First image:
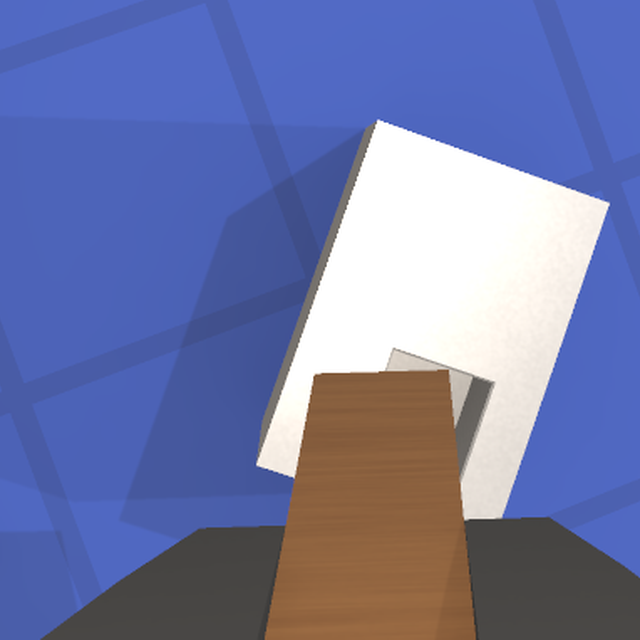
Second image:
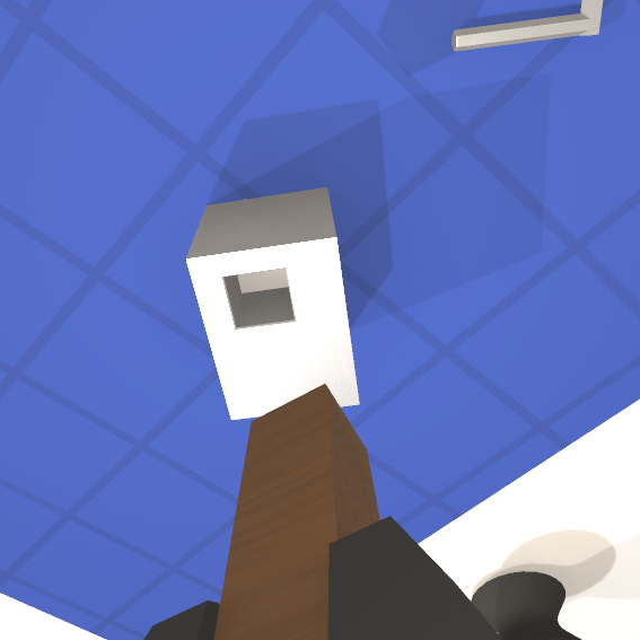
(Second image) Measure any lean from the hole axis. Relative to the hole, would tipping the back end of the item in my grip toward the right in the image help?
Yes
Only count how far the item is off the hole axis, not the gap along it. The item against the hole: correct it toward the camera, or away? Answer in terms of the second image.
toward the camera
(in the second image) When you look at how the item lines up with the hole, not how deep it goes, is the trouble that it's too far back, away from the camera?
Yes
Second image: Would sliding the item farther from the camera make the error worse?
Yes
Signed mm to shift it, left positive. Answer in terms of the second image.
10.6 mm
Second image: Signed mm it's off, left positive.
-10.6 mm
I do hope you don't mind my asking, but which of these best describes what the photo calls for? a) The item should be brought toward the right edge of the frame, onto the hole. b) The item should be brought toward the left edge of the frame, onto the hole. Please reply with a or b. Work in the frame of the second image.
b
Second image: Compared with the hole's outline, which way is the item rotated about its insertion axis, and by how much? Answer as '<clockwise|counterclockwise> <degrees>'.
counterclockwise 21
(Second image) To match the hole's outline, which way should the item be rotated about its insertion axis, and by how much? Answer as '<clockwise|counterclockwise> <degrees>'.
clockwise 21
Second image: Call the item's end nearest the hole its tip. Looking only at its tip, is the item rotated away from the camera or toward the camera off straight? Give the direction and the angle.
Away from the camera, 12°
